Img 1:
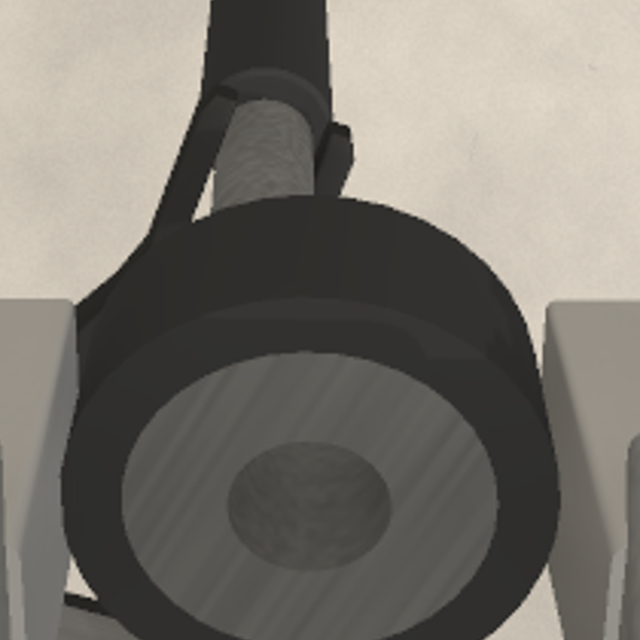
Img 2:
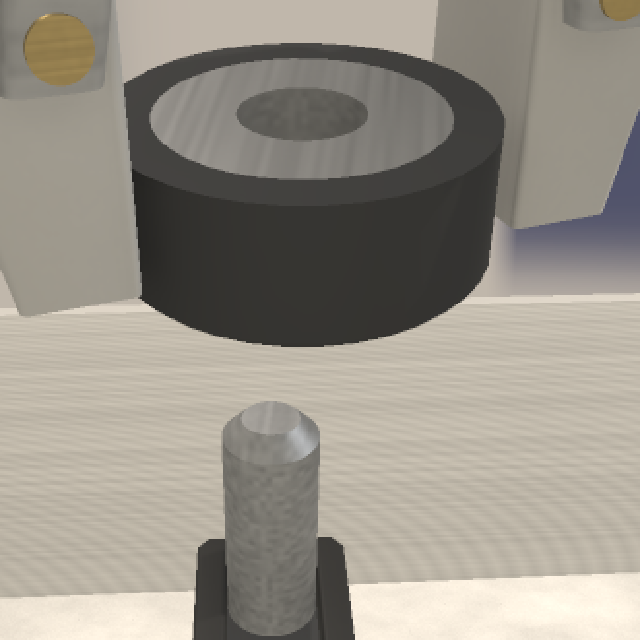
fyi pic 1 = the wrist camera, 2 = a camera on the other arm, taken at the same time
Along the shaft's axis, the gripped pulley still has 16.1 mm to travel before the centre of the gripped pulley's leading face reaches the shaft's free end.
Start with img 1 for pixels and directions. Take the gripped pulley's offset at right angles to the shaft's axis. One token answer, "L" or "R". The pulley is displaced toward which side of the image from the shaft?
R
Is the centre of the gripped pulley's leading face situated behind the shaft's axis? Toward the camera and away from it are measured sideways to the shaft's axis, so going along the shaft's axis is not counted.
No
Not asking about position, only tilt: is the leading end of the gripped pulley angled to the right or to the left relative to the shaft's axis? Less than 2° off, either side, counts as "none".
none
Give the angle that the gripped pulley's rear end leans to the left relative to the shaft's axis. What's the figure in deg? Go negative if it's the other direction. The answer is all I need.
+1
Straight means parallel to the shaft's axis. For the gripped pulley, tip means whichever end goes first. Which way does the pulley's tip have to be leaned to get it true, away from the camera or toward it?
Away
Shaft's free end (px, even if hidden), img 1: (260, 286)
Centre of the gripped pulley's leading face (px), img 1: (311, 382)
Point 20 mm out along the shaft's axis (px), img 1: (256, 445)
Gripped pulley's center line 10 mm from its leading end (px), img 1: (309, 478)
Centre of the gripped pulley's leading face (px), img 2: (301, 248)
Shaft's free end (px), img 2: (271, 418)
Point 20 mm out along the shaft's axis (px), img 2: (270, 227)
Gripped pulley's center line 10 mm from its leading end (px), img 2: (302, 143)
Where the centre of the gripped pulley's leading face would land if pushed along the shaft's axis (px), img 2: (299, 395)
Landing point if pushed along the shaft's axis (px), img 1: (308, 261)
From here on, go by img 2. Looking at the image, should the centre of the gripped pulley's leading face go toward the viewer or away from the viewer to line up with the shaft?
Toward
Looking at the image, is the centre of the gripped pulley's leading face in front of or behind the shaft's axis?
Behind
